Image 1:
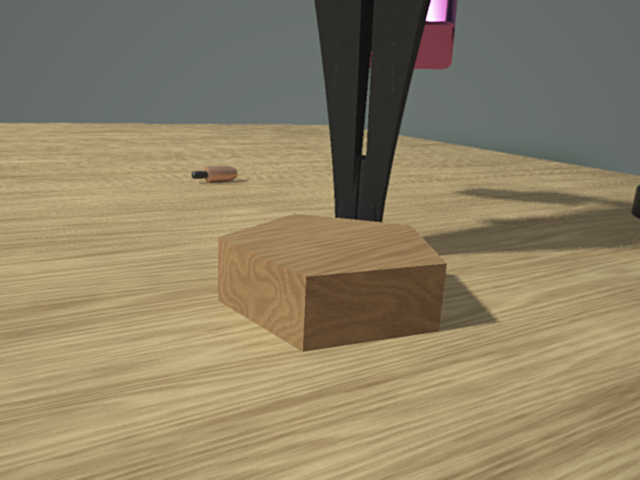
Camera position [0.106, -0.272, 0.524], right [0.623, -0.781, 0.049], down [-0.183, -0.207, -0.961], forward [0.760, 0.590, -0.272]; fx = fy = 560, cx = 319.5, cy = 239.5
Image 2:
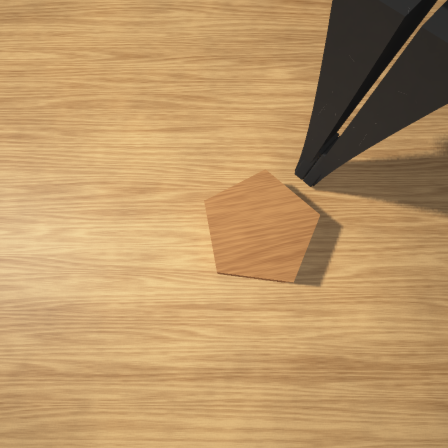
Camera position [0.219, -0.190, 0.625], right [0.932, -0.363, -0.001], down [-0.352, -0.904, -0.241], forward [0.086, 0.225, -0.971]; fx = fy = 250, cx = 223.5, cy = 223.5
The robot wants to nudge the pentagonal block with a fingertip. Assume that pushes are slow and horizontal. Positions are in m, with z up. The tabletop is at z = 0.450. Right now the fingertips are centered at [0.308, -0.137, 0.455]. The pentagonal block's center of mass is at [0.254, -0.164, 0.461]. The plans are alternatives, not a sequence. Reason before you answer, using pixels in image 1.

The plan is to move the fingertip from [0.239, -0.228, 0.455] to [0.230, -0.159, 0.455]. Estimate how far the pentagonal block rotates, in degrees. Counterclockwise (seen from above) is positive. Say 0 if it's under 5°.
Center of mass: [333, 271]
Path: [490, 364] to [273, 302]
Looking along the push, its line passes 0.023 m left of the center of mass.
Pushing on the left turns it clockwise.
Answer: -38

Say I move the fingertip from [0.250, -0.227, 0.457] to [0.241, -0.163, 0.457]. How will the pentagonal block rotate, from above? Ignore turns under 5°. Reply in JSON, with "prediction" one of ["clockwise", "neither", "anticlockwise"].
Center of mass: [333, 271]
Path: [506, 346] to [307, 293]
Looking along the push, its line passes 0.012 m left of the center of mass.
Pushing on the left turns it clockwise.
Answer: {"prediction": "clockwise"}

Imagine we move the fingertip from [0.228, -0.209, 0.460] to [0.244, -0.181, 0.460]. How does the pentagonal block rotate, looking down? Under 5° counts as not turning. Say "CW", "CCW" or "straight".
Center of mass: [333, 271]
Path: [409, 339] to [356, 295]
Looking along the push, its line passes 0.001 m left of the center of mass.
That leaves almost no lever to turn it.
Answer: straight
